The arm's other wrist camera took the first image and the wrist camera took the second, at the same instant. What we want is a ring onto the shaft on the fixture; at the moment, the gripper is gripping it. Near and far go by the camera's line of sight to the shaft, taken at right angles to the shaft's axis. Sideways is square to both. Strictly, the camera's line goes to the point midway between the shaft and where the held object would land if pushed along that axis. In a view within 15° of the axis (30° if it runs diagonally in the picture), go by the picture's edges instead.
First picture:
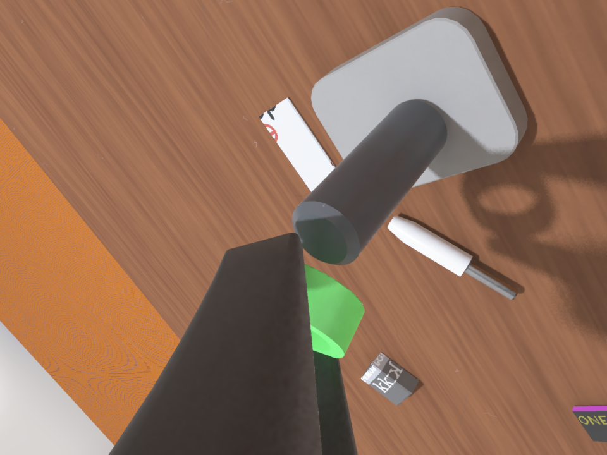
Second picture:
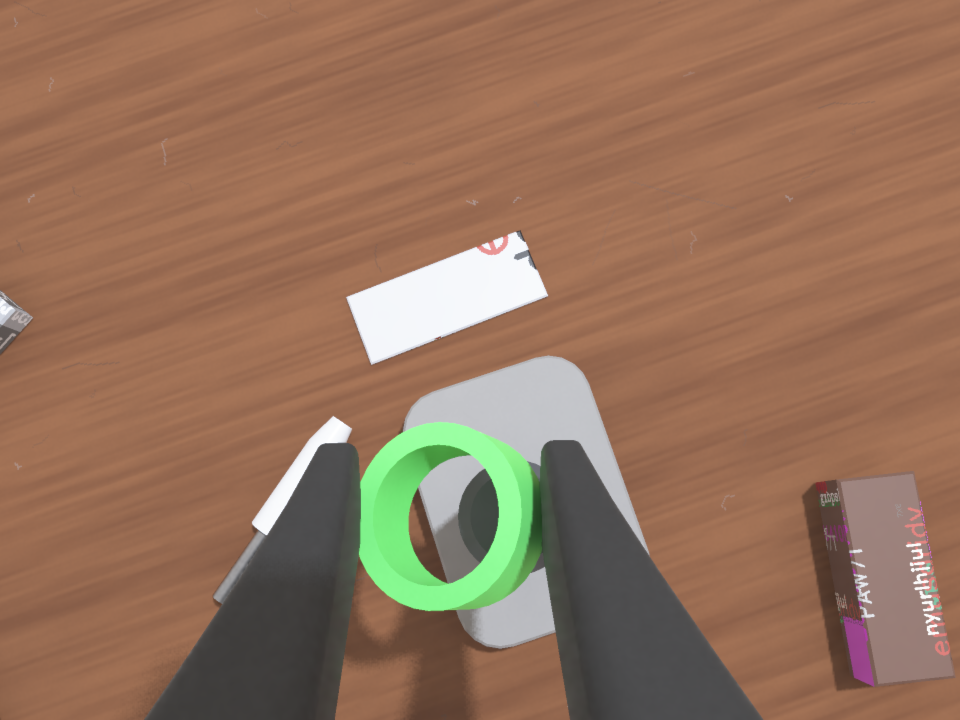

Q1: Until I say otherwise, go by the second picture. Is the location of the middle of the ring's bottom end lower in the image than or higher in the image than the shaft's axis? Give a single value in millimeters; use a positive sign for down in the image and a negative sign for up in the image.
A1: 1
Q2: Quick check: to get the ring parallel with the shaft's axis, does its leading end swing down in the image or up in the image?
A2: up
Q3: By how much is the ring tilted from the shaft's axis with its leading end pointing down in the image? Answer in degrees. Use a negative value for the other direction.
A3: 4.0
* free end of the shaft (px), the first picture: (320, 239)
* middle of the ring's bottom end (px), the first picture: (313, 286)
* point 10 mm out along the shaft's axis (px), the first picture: (295, 267)
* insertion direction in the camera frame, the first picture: [0.53, -0.57, 0.62]
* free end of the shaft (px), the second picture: (514, 516)
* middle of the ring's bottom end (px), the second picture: (465, 520)
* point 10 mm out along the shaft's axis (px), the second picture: (514, 516)
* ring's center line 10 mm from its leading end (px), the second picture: (435, 514)
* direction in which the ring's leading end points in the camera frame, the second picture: [0.39, 0.24, 0.89]
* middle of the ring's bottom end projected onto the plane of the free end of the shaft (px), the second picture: (468, 520)
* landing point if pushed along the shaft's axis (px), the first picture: (331, 264)
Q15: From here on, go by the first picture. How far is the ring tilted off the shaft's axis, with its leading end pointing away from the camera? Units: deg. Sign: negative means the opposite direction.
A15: -17.5
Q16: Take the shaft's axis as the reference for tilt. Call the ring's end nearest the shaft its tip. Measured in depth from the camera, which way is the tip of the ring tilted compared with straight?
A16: Toward the camera
